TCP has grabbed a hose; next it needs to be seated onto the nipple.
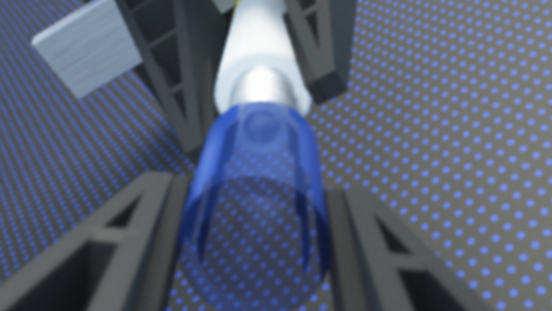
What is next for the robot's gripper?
Swing the hose's rear end 2 deg farther from the camera, pivoting on its leading end. Then push it straight on.
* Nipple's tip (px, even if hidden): (261, 126)
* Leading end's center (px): (261, 152)
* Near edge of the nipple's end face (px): (262, 99)
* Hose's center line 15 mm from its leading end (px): (257, 193)
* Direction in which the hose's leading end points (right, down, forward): [0.09, -0.18, 0.98]
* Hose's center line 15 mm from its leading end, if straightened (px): (259, 197)
